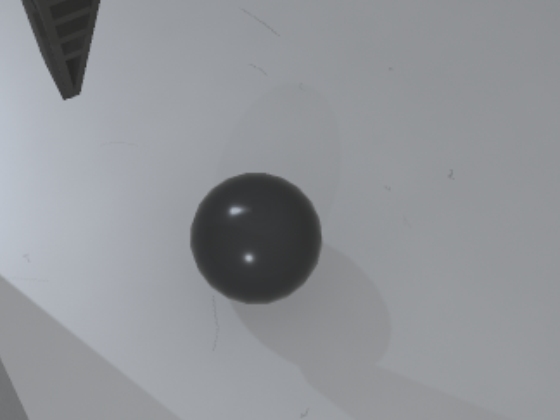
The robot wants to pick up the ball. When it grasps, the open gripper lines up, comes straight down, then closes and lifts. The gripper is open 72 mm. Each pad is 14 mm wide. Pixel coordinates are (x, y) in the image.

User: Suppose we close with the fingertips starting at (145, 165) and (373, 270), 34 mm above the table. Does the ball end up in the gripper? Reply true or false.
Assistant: false
